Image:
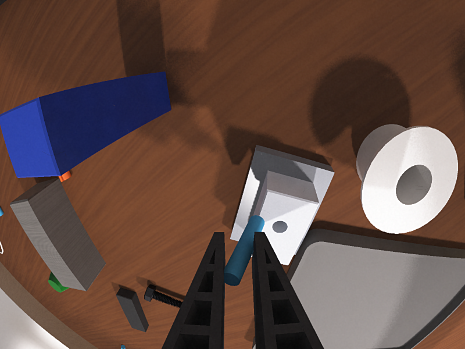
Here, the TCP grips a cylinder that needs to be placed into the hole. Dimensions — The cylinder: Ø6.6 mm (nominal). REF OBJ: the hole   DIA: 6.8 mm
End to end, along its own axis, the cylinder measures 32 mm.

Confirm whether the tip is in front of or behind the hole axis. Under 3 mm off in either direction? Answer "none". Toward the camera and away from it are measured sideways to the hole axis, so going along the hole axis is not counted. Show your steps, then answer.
Tip at [257, 221], hole at [279, 227]
Gap along the axis ≈ 3.1 mm
Pushed straight in, it lands at [257, 217]
Its miss has a component of 8.9 px toward the viewer
Scale that way ≈ 1.87 px/mm
Offset = 8.9 / 1.87 = 4.8 mm
Final answer: in front
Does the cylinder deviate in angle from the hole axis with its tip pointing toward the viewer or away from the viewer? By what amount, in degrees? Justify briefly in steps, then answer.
Tip at [257, 221]
30 mm back along its center line: [232, 275]
If it were straight, that would be at [250, 276]
The difference has a component of 1.7 px away from the viewer
At about 1.99 px/mm, that's 1.7 / 1.99 = 0.9 mm
Its back end leans asin(0.9 / 30) = 2° that way, so its tip points toward the viewer
Final answer: 2° toward
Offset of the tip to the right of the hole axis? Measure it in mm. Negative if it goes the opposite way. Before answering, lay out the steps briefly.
Tip at [257, 221], hole at [279, 227]
Gap along the axis ≈ 3.1 mm
Pushed straight in, it lands at [257, 217]
Its miss has a component of 22.7 px to the left
Scale that way ≈ 2.33 px/mm
Offset = 22.7 / 2.33 = 9.7 mm
Final answer: -9.7
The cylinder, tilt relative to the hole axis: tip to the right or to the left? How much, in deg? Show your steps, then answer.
Tip at [257, 221]
30 mm back along its center line: [232, 275]
If it were straight, that would be at [250, 276]
The difference has a component of 18.8 px to the left
At about 3.1 px/mm, that's 18.8 / 3.1 = 6.1 mm
Its back end leans asin(6.1 / 30) = 12° that way, so its tip points to the right
Final answer: 12° right
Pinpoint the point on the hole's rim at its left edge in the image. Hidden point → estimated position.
[272, 226]
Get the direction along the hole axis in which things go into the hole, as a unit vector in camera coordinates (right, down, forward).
[0.15, -0.43, 0.89]
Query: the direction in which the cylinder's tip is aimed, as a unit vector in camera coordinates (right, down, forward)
[0.34, -0.44, 0.83]
